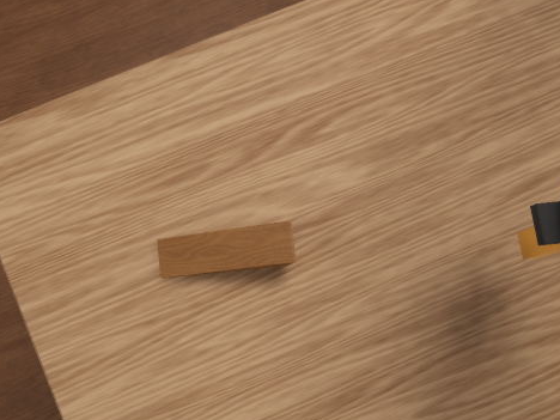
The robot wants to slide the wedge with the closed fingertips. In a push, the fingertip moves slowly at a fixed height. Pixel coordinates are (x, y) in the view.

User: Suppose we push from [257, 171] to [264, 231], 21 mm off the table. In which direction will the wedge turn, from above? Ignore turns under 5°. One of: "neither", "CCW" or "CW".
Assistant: CW
